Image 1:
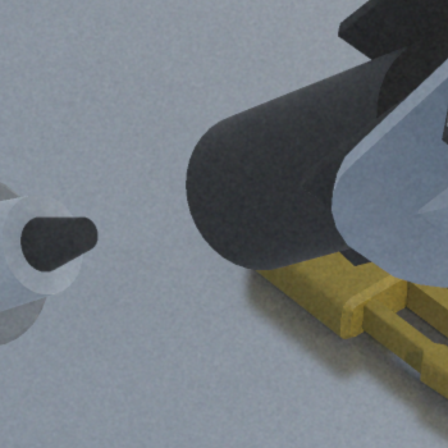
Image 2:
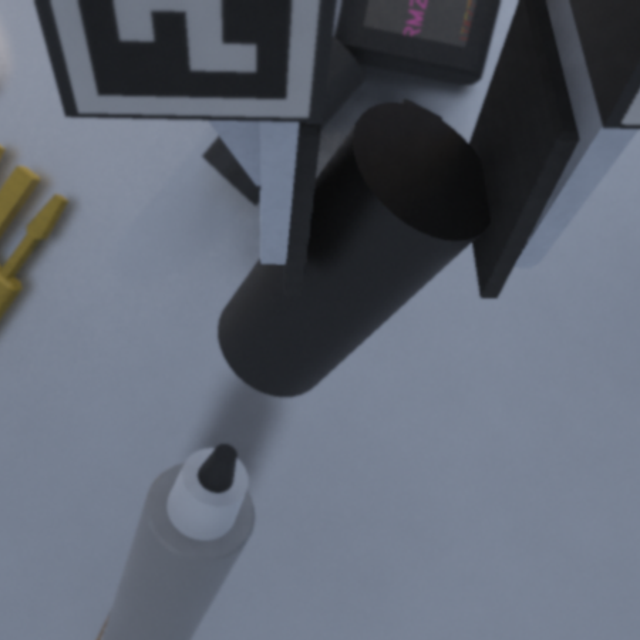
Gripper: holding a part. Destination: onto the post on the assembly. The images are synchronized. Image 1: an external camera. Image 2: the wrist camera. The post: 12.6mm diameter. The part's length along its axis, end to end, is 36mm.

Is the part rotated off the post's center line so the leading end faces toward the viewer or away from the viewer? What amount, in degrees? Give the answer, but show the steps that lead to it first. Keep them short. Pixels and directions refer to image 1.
If it were straight, the part would be seen about 44° from end-on
It's seen about 31° from end-on
Its rear end leans 44 - 31 = 13° toward the viewer, so its leading end points away from the viewer
=> Away, 13 degrees
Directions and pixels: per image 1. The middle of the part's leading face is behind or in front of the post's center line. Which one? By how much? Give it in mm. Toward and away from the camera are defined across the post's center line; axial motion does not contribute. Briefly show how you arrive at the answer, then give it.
Image 1: leading end at (255, 191), post at (84, 233)
Image 2: leading end at (273, 343), post at (225, 453)
Let g be the gap along the axis, d the offset away from image 1's camera, and s the offset downward in image 1
s ≈ 0.2 mm
In image 1 it looks 17.6 mm out along the axis: 0.64 g + 0.77 d = 17.6
In image 2 it looks -0.1 mm across the axis (right is positive): -0.92 d + 0.39 s = -0.1
Solving: g = 27.3 mm, d = 0.2 mm
=> Behind, 0.2 mm
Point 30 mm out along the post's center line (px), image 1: (271, 185)
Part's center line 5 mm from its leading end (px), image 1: (280, 183)
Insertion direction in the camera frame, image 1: [-0.54, 0.17, 0.82]
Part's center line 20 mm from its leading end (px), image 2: (346, 260)
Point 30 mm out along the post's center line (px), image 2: (278, 332)
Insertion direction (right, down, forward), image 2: [-0.28, 0.57, 0.77]
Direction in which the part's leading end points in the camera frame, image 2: [-0.41, 0.39, 0.82]
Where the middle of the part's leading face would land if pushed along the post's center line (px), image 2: (225, 451)
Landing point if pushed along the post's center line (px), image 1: (86, 235)
